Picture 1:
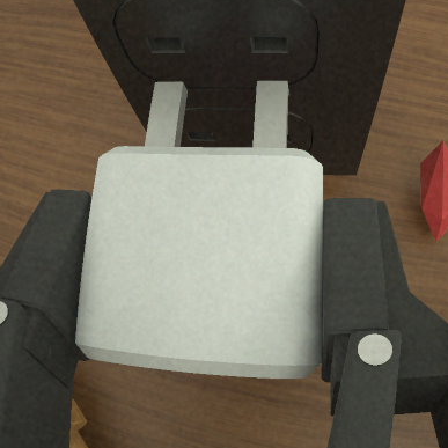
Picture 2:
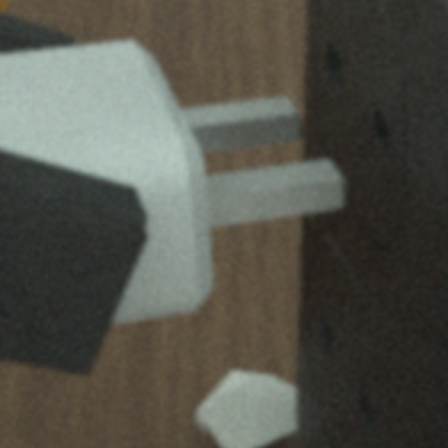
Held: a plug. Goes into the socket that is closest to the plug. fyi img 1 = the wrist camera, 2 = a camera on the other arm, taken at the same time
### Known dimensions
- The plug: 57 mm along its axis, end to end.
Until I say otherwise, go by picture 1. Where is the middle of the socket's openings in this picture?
(216, 45)
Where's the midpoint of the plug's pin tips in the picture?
(221, 84)
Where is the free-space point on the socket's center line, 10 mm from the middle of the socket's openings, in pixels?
(210, 86)
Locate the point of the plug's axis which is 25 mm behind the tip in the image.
(210, 198)
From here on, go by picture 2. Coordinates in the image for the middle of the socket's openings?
(356, 98)
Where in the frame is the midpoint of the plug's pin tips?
(317, 148)
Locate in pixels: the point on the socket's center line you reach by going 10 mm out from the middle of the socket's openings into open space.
(282, 104)
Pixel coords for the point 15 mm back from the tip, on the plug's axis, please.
(205, 164)
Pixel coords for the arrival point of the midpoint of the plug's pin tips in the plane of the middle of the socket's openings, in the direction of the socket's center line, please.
(356, 145)
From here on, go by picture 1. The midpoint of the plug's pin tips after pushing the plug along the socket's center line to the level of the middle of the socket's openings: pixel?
(223, 63)
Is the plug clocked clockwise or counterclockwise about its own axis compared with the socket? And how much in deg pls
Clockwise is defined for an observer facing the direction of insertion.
2° counterclockwise
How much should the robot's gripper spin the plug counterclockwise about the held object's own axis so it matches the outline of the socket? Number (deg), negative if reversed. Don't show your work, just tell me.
-2
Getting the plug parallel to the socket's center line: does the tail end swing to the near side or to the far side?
near side
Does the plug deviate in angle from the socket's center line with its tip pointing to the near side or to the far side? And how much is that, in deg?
3° to the near side
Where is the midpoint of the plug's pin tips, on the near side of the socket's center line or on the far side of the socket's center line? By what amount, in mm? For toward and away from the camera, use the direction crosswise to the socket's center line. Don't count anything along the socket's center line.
6 mm to the far side
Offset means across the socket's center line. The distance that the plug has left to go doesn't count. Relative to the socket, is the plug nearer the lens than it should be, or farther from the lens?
Farther
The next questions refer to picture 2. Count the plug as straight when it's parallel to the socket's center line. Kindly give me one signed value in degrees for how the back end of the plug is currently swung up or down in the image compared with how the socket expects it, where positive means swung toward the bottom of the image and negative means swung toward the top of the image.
+3°
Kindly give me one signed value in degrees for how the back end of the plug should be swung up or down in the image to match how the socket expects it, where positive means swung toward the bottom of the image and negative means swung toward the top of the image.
-3°
